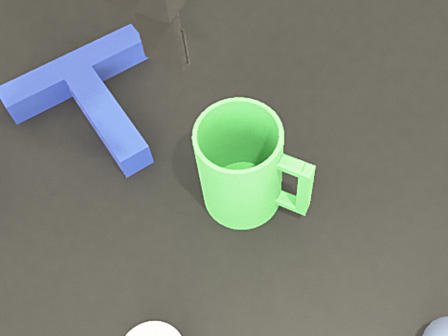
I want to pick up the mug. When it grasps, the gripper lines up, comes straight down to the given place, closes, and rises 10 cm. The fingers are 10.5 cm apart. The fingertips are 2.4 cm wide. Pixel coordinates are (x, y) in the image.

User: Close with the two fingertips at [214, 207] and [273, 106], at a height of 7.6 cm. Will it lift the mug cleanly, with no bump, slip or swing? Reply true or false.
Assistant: true
